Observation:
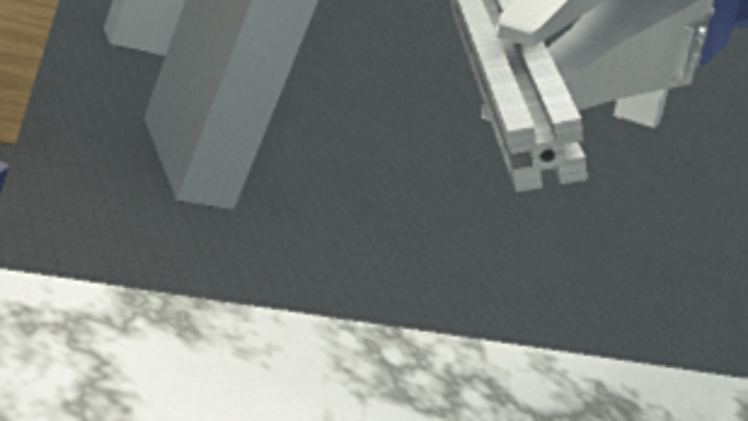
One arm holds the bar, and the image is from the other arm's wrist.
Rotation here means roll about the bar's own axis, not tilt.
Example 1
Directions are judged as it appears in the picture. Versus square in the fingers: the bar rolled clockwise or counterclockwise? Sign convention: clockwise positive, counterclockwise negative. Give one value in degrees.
-17
